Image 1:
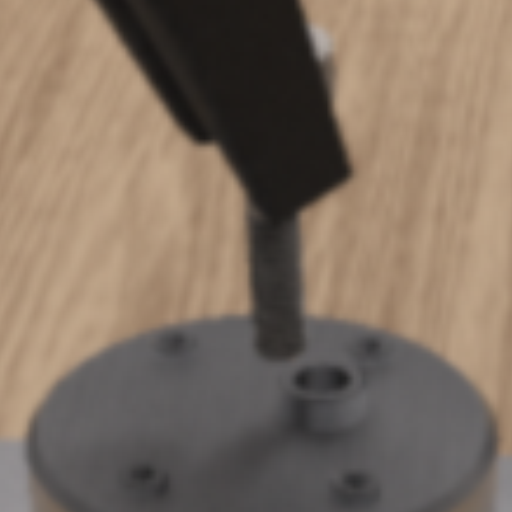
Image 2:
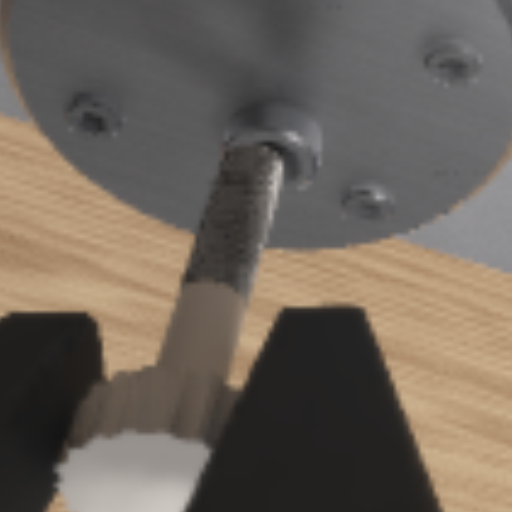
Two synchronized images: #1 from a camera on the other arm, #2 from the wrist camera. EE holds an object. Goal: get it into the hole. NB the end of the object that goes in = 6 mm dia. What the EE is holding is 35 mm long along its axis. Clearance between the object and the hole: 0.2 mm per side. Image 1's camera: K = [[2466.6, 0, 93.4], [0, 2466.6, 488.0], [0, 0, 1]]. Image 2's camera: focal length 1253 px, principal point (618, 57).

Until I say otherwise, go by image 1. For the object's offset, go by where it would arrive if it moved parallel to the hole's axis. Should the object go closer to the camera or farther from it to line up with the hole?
Farther
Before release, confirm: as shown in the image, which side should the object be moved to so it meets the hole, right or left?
Right
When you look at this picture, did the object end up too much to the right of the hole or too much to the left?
left
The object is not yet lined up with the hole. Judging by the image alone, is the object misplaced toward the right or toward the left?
Toward the left
